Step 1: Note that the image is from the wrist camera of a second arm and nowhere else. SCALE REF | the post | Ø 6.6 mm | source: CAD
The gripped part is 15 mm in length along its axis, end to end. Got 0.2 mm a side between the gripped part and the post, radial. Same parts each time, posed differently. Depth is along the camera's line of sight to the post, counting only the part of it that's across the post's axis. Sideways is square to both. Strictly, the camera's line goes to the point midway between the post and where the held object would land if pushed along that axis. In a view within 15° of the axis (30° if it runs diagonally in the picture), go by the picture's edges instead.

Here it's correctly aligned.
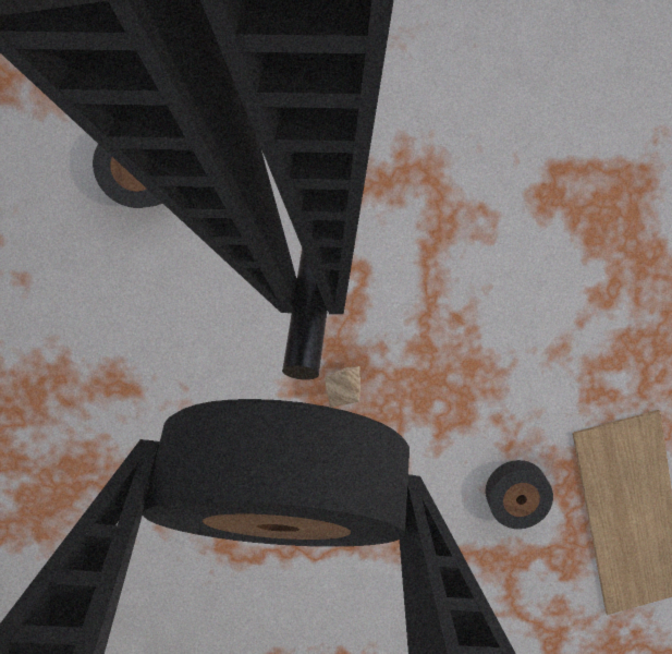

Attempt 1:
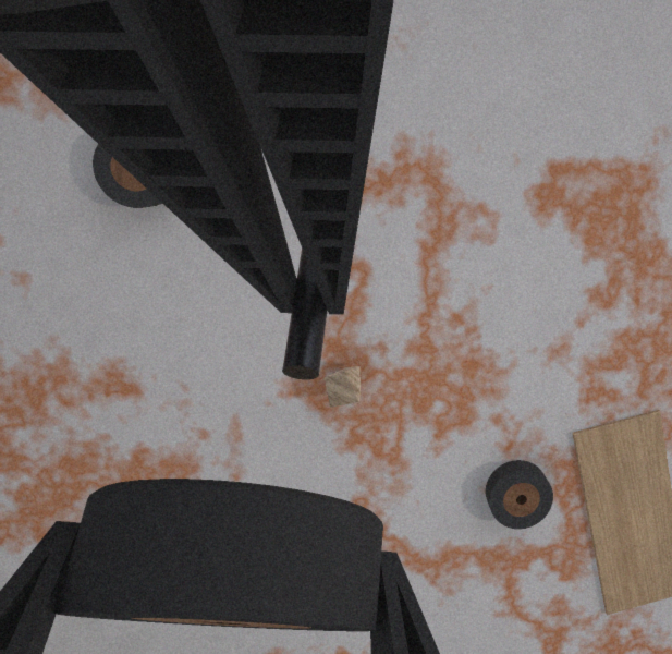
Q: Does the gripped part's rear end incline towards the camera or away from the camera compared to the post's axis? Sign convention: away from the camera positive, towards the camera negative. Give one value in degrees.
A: -0.3

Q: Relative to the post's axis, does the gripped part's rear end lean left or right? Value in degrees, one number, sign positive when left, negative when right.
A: 0.1

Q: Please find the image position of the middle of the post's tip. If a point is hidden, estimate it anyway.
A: [300, 372]

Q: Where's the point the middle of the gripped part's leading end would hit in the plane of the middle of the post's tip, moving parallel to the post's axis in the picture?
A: [271, 346]

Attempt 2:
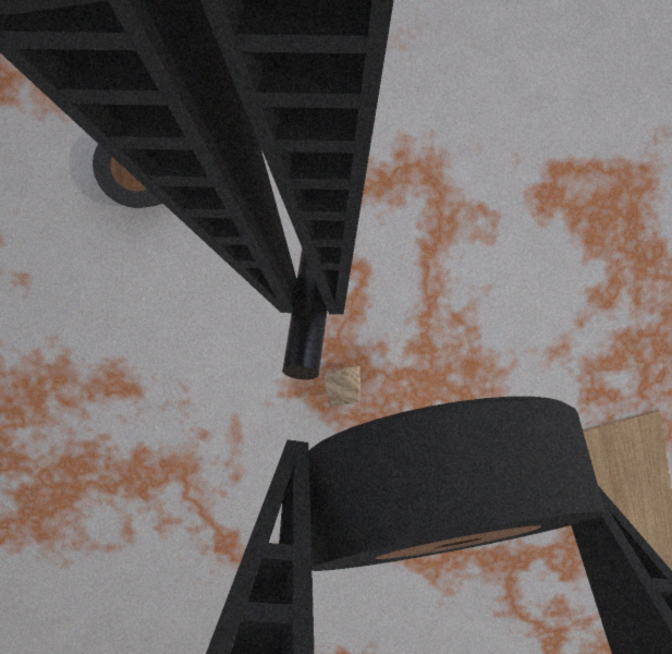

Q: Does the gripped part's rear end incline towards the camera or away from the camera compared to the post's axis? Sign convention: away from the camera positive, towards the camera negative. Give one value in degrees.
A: 2.8

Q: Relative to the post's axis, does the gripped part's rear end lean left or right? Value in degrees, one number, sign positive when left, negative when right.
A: -12.9

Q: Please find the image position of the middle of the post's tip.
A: [300, 372]

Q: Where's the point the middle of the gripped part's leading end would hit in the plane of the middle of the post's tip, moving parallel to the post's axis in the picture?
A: [442, 343]

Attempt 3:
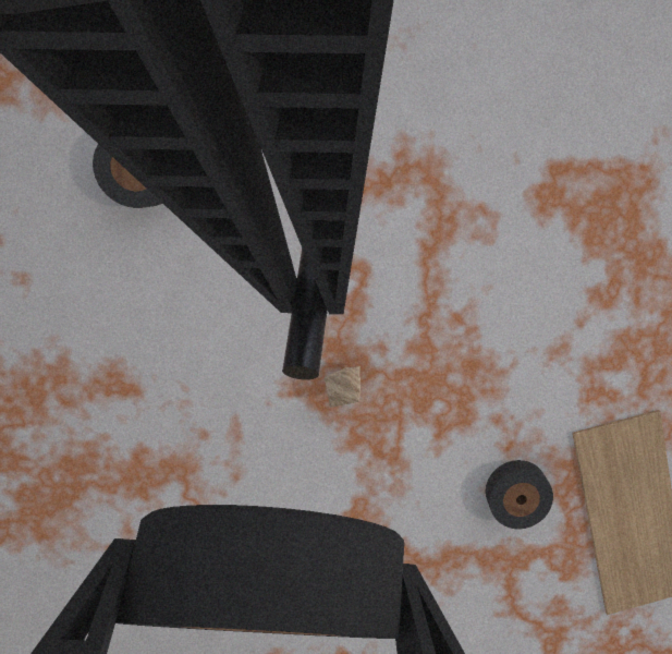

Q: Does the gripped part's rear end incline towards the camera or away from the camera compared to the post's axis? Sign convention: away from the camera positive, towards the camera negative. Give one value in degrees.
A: -0.1

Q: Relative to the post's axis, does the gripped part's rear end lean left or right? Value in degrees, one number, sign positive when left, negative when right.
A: 0.3

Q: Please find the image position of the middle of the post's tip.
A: [300, 372]

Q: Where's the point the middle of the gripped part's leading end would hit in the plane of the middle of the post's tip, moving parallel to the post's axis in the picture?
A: [300, 372]

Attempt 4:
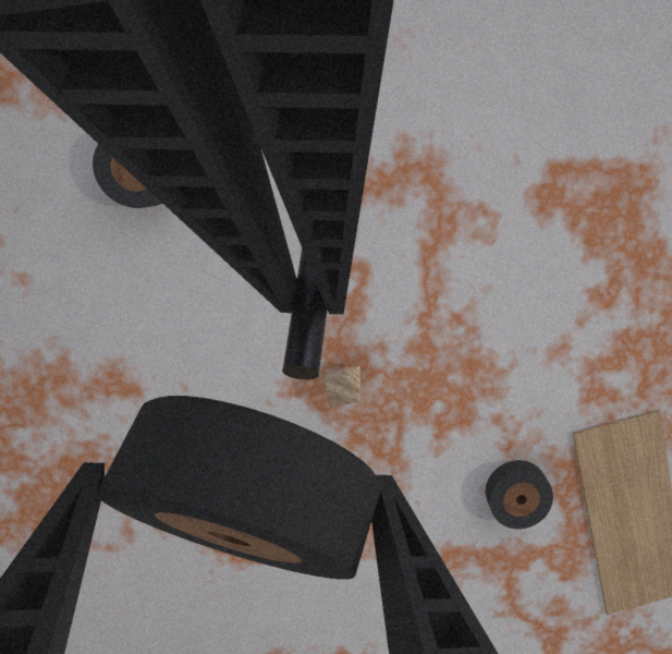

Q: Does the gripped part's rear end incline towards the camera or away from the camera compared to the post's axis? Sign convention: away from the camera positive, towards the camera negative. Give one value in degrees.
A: -0.3

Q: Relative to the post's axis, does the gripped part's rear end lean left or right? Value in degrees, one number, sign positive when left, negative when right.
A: 12.3

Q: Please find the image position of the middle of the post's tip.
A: [300, 372]

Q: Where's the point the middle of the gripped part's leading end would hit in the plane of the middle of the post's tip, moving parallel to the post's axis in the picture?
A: [278, 367]

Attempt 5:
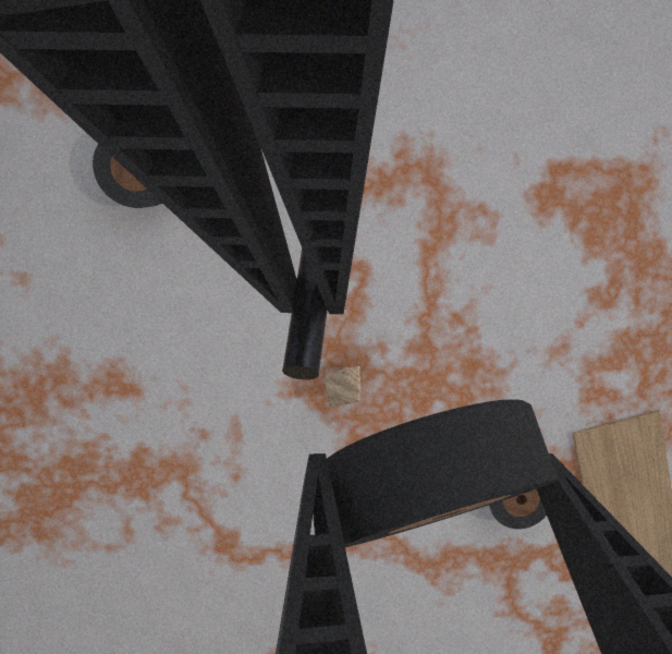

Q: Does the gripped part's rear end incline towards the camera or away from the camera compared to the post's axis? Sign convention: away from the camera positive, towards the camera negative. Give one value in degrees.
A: 5.5

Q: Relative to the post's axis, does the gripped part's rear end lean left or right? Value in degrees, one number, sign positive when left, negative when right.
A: -19.7

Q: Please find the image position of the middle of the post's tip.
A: [300, 372]

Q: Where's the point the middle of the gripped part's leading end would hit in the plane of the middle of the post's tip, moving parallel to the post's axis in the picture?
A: [428, 396]

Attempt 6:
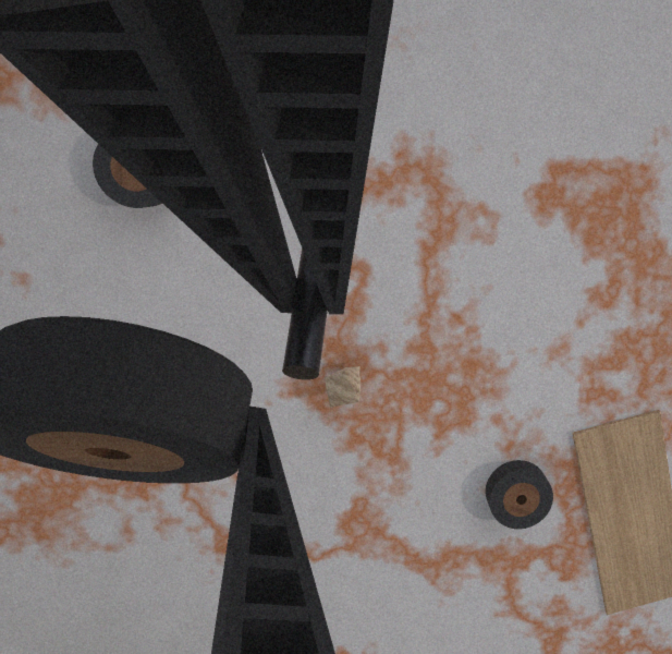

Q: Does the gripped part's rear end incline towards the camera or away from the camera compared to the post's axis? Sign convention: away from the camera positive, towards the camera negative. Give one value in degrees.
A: 0.0

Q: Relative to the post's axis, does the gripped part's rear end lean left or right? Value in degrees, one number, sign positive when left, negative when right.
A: 0.0

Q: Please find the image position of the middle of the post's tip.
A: [300, 372]

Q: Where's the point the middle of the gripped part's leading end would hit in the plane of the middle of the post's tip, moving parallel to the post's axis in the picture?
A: [135, 355]

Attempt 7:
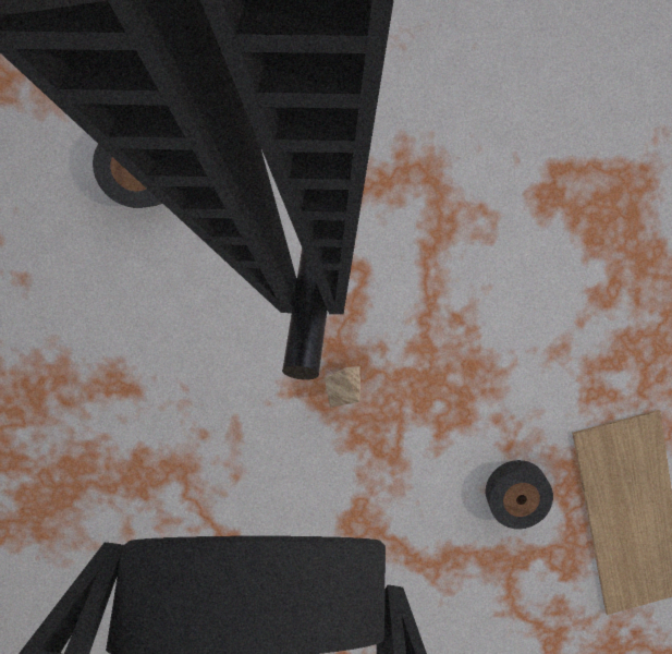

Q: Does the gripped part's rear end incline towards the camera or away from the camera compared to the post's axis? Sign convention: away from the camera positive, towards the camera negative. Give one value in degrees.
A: 5.0

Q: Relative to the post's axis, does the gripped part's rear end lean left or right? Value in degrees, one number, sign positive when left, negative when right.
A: -4.4

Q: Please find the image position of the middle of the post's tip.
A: [300, 372]

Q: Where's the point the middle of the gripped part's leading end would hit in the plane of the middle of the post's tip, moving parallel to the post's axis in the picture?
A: [285, 377]
